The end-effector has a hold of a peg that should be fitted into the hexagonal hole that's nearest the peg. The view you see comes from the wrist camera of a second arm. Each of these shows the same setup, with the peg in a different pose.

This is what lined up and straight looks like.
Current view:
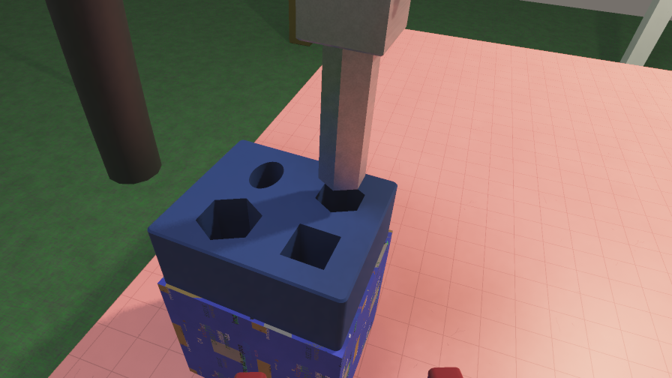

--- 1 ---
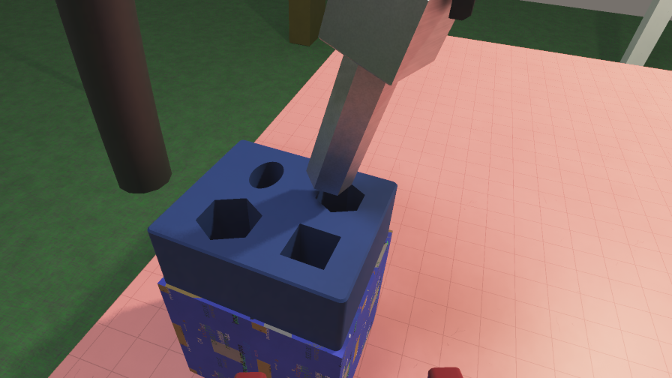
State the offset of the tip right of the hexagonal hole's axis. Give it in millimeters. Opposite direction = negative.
-7
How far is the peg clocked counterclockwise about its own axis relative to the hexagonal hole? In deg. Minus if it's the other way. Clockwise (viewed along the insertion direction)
-16
